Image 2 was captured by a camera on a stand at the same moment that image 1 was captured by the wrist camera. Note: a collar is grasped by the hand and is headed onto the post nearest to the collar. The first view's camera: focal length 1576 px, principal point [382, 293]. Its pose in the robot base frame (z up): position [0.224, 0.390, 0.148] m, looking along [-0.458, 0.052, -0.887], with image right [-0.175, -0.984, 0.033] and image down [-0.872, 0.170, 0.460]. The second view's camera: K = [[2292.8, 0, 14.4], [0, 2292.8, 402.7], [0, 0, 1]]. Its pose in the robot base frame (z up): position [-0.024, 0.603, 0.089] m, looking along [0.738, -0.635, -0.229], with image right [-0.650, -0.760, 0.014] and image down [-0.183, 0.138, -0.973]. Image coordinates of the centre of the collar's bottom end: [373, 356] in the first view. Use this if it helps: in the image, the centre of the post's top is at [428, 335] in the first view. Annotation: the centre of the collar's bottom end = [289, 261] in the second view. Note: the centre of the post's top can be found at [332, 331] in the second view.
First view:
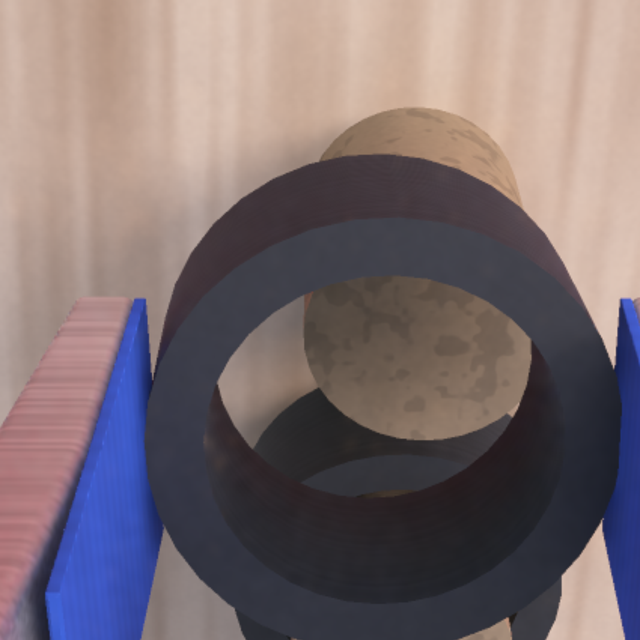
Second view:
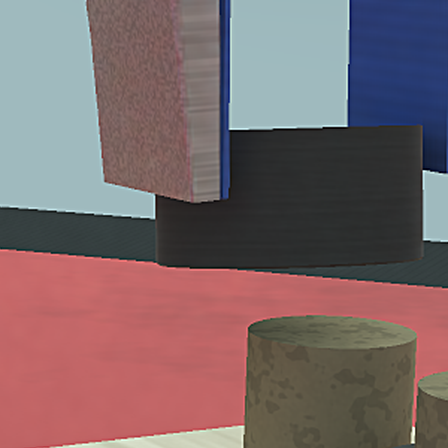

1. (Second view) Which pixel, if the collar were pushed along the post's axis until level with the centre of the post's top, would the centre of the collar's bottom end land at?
[286, 330]
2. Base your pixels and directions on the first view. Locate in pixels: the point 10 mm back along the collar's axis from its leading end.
[381, 409]
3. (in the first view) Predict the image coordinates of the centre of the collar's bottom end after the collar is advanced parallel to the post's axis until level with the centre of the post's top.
[370, 304]
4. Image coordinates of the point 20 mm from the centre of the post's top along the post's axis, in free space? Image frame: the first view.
[444, 470]
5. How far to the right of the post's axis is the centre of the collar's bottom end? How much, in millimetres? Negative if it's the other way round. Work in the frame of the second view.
-6
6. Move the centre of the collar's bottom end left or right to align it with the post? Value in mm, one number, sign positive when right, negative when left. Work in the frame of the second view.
6
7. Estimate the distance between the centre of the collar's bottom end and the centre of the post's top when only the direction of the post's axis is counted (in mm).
9
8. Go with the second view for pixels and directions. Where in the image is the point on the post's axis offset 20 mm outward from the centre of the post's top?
[339, 169]
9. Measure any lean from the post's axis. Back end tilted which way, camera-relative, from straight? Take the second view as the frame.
Away from the camera.
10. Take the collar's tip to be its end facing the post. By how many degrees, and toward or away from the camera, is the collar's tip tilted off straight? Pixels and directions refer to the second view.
7 degrees, toward the camera.
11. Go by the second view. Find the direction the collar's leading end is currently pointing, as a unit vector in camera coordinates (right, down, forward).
[0.03, 0.99, 0.11]
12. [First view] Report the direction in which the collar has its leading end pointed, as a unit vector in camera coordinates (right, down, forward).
[-0.06, -0.34, 0.94]
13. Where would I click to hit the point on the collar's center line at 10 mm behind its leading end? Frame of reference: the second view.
[287, 179]
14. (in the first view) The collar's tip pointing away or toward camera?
away
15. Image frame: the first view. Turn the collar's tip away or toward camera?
toward
